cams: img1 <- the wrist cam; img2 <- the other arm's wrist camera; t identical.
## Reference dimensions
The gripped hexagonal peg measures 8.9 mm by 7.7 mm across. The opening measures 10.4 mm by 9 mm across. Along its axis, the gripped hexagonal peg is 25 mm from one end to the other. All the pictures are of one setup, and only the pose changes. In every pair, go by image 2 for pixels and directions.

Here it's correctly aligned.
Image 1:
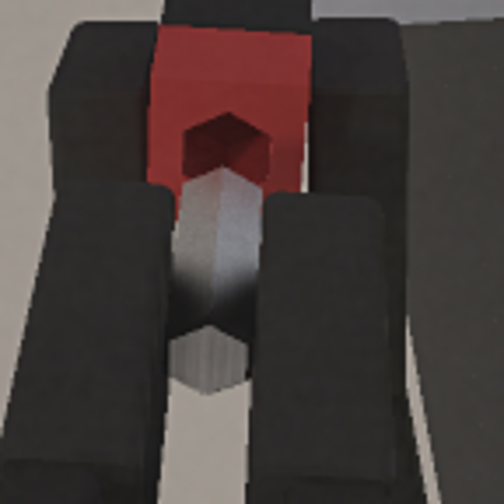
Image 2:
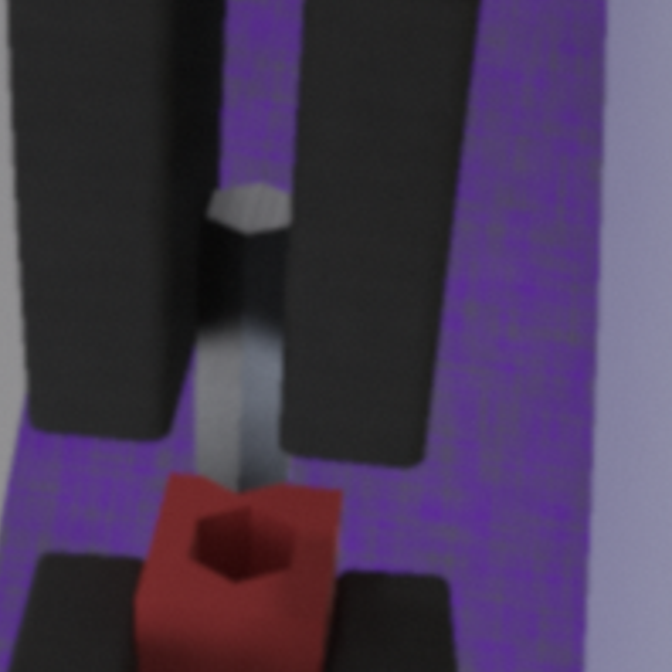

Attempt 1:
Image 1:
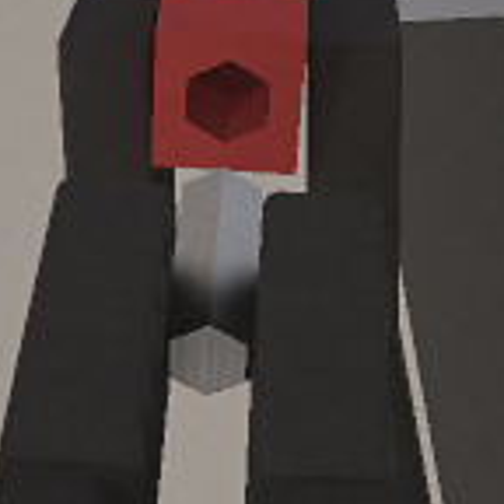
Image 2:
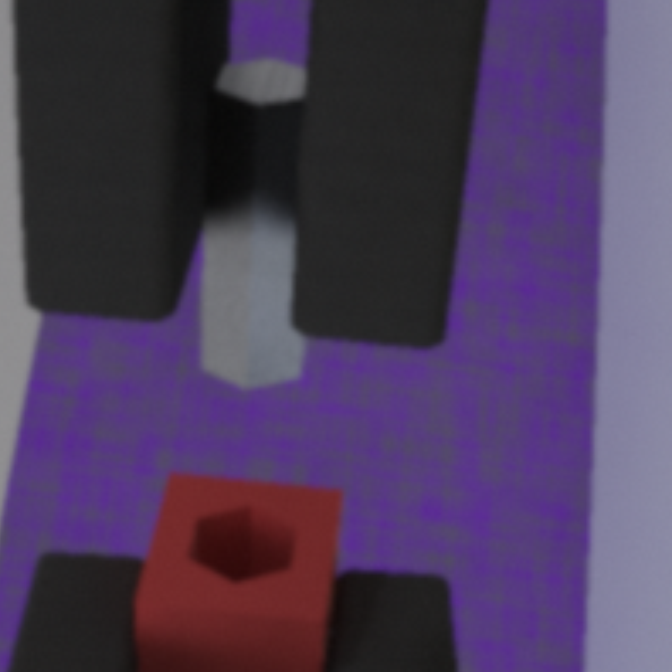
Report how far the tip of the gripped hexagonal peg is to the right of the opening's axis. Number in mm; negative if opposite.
0
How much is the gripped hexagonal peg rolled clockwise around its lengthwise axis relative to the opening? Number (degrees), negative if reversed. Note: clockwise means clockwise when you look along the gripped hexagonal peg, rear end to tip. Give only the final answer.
0
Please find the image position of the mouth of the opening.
[243, 543]

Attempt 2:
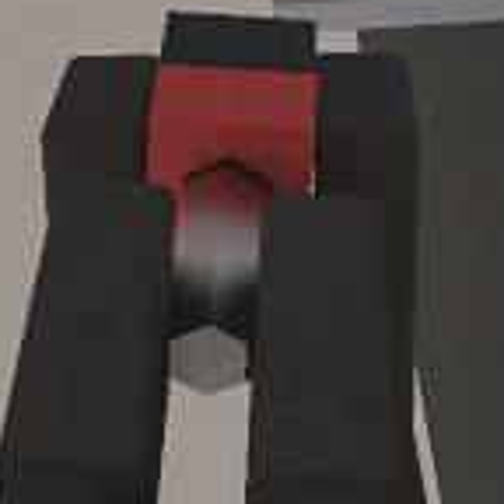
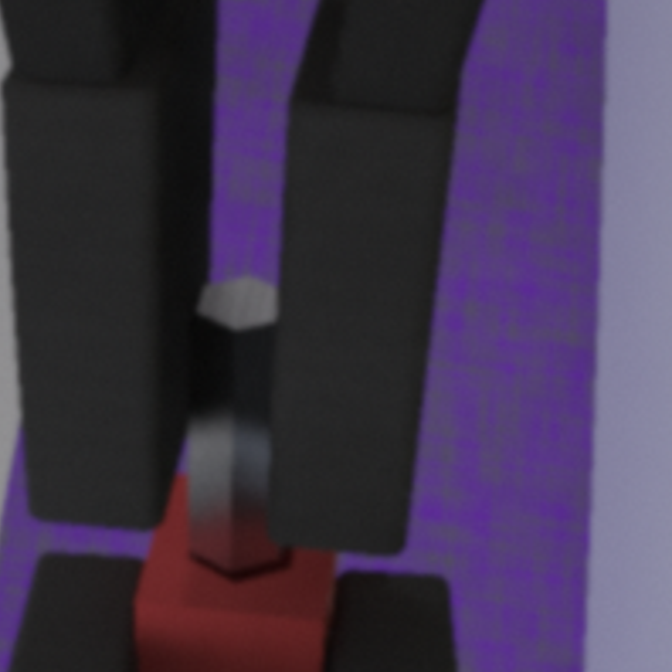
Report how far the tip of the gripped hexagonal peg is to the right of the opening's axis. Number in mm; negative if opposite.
-1
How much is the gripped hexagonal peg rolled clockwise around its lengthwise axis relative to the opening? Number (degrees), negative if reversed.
0
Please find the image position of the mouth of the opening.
[243, 543]

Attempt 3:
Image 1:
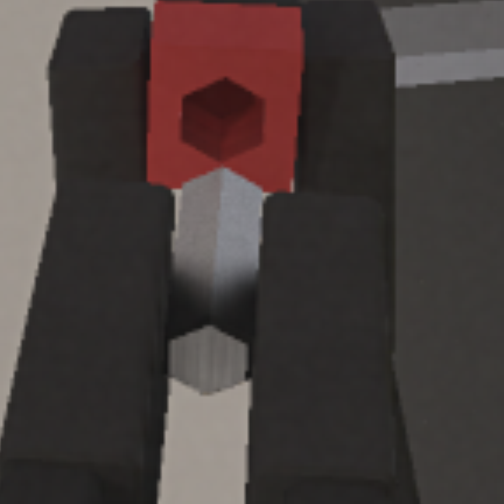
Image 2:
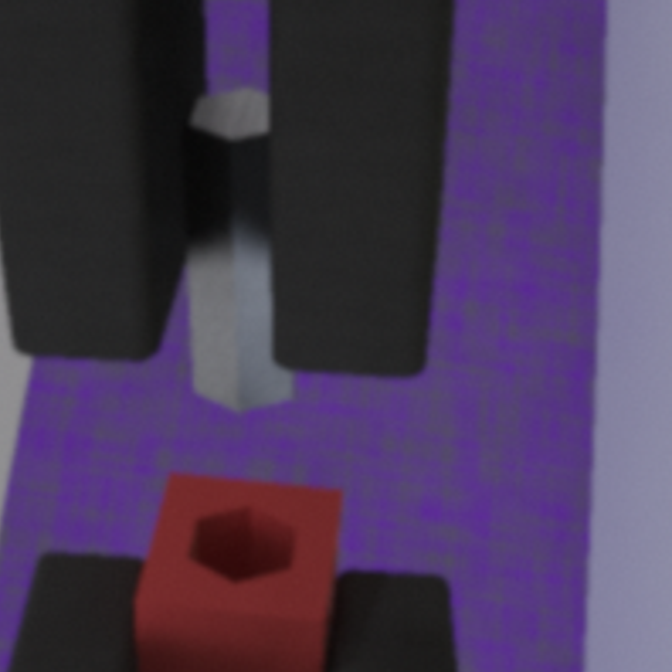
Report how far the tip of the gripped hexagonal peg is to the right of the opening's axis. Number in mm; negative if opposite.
0
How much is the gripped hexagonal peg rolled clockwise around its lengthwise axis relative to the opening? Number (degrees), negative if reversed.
0
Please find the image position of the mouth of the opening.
[243, 543]
